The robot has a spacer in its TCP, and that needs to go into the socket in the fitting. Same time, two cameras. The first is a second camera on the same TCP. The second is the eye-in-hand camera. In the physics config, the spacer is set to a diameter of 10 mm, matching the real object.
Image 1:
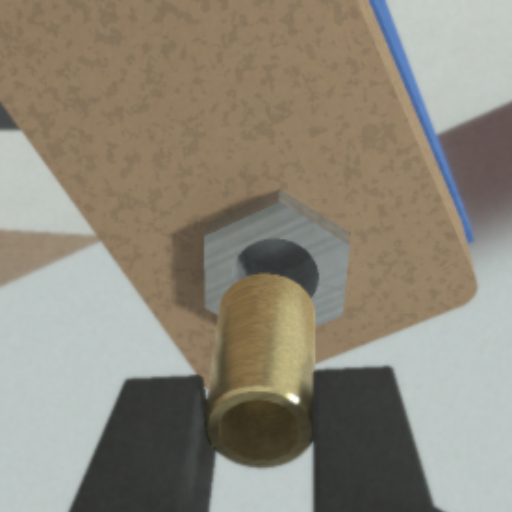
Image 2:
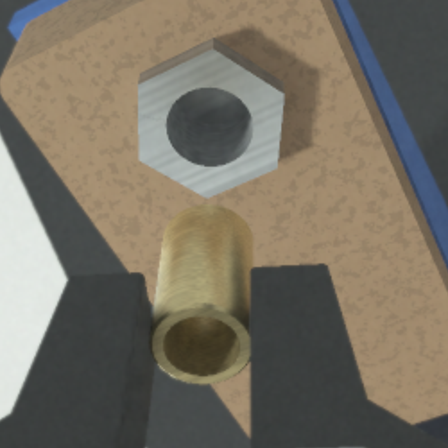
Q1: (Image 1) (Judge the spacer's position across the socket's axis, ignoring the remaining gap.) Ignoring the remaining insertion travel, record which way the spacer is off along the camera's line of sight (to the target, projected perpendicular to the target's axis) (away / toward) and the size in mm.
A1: Toward, 5.3 mm
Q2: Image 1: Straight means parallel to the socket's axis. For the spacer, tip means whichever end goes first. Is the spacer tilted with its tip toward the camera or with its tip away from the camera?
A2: It's tilted 2° with its tip toward the camera.
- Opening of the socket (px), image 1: (275, 277)
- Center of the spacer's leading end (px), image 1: (266, 315)
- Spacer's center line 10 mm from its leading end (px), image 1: (263, 376)
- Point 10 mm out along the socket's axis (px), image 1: (272, 324)
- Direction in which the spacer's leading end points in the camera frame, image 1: [0.00, -0.69, 0.72]
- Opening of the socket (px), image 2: (209, 128)
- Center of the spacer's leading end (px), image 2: (208, 243)
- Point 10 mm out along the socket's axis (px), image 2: (206, 171)
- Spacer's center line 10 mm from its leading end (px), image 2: (204, 298)
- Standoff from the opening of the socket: 16.3 mm
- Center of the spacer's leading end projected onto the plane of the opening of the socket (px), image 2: (213, 167)
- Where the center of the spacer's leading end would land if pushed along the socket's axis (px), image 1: (272, 237)
